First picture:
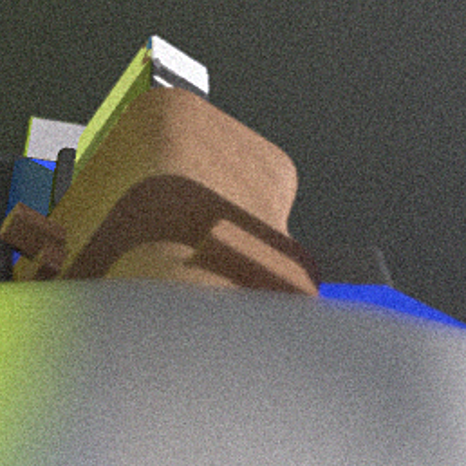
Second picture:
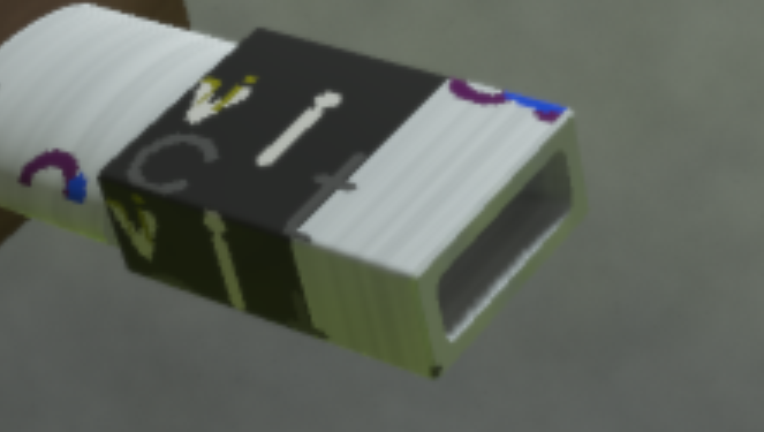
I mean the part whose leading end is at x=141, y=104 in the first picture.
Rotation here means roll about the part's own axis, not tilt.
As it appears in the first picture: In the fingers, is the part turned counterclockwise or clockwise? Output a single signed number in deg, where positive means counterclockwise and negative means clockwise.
-31
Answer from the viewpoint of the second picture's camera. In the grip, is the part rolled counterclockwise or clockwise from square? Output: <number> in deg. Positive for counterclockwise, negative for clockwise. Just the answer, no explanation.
31
